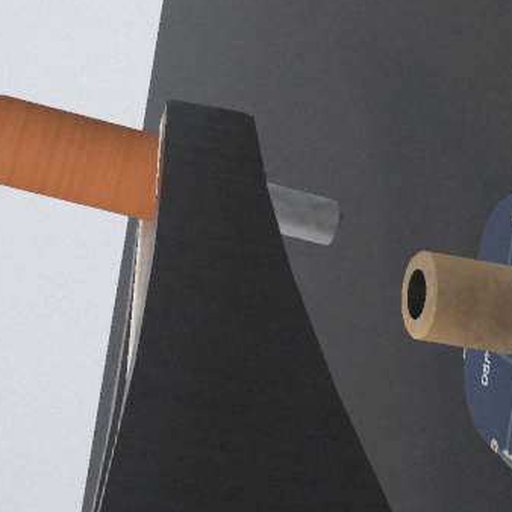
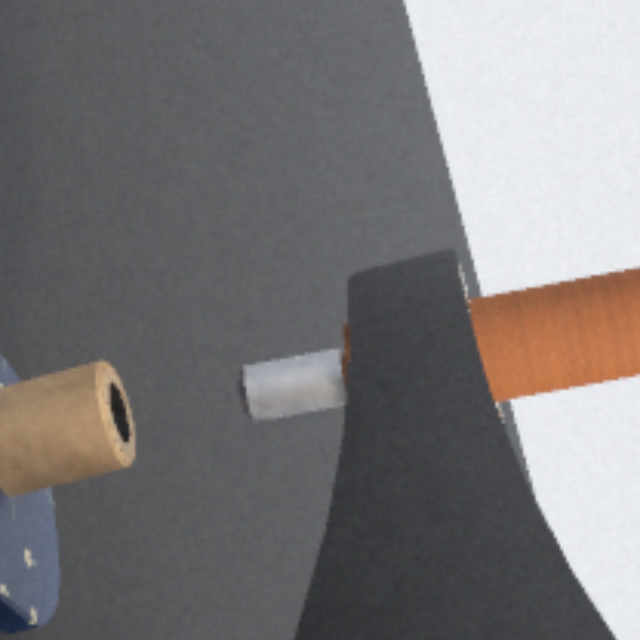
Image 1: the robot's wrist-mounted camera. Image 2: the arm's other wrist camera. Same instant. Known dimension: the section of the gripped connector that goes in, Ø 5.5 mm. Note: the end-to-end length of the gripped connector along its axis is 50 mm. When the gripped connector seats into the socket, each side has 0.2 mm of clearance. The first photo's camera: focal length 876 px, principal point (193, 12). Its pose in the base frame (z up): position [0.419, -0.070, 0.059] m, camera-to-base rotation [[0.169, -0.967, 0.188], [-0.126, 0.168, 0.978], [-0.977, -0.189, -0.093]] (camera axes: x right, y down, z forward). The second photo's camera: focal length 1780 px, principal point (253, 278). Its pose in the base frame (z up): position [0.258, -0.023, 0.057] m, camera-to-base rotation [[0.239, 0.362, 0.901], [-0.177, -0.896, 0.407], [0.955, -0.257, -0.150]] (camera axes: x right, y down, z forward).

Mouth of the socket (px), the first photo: (416, 293)
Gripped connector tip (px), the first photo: (336, 223)
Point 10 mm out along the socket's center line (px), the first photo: (337, 280)
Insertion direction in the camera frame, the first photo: [0.98, 0.19, 0.09]
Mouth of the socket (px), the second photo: (118, 412)
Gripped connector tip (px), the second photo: (241, 395)
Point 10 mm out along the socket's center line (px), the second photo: (219, 386)
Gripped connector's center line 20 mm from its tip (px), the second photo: (445, 357)
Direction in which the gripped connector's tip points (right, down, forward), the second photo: [-0.98, 0.19, 0.10]
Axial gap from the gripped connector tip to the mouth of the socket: 1.07 cm
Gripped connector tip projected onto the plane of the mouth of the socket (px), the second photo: (137, 422)
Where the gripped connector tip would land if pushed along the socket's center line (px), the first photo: (419, 238)
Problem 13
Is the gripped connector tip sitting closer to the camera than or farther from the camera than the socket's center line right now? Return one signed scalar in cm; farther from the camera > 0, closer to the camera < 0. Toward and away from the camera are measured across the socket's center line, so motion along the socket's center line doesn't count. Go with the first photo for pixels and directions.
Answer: 0.07
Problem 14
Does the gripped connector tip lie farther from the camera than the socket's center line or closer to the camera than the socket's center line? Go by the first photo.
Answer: Farther
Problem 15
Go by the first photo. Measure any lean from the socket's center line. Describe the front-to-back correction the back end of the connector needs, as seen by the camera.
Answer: Leaning away from the camera
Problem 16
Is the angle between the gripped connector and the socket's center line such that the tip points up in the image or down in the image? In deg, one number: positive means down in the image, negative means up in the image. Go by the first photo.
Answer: 4
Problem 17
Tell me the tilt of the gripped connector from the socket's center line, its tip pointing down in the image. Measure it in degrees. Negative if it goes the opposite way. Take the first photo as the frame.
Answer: 4
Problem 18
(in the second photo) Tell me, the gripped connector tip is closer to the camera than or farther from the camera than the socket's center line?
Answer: Farther
